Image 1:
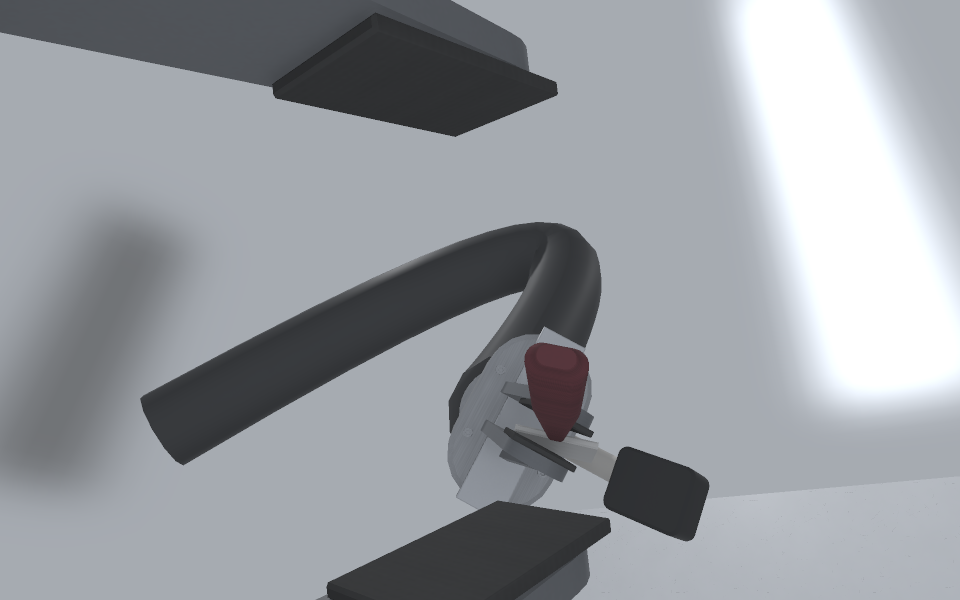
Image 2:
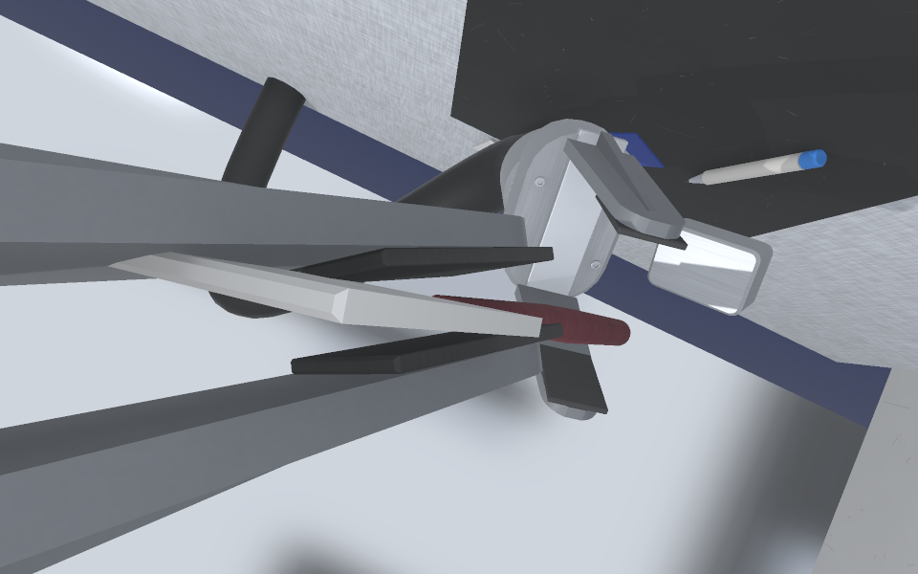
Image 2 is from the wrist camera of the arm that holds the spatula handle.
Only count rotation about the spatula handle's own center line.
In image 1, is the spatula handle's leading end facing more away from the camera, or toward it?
Toward
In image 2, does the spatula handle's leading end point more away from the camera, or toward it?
Away
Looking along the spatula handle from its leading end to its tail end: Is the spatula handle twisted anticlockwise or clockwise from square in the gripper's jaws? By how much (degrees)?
Anticlockwise, 16°
